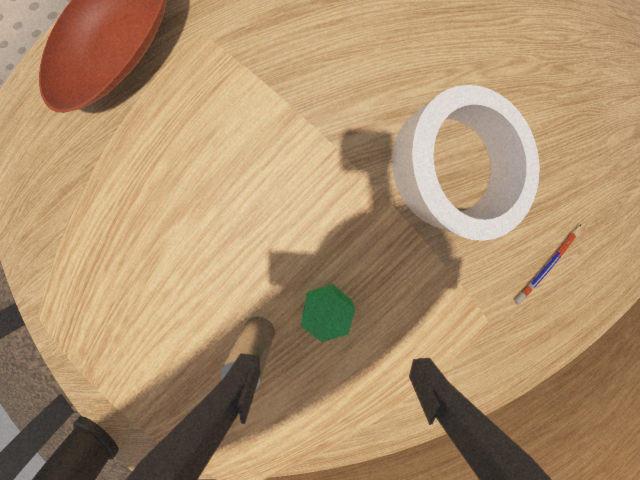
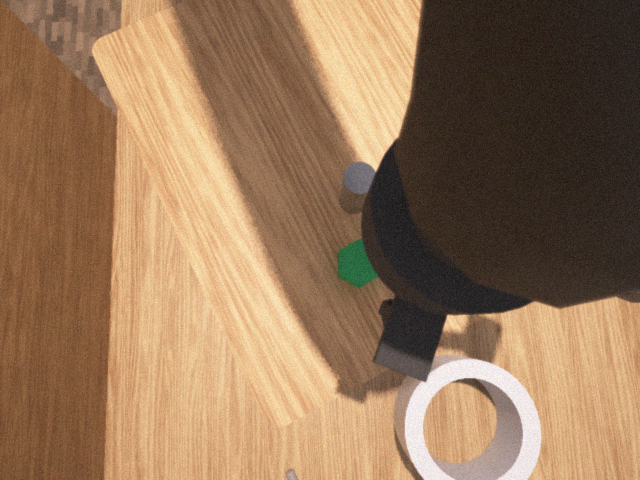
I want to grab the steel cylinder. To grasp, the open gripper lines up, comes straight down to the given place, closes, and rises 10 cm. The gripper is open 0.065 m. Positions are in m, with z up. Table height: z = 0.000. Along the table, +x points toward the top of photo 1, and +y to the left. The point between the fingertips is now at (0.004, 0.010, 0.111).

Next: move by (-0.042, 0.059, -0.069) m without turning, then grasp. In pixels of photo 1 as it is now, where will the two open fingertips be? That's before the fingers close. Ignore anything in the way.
(206, 349) and (292, 358)

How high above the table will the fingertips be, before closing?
0.042 m

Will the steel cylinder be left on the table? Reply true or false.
false

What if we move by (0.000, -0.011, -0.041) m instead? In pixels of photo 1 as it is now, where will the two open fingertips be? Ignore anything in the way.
(294, 322) and (409, 324)

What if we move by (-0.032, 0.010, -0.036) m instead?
(260, 370) and (370, 375)

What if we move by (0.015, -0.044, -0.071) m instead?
(349, 278) and (442, 280)

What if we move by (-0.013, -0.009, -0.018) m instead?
(287, 365) and (413, 366)
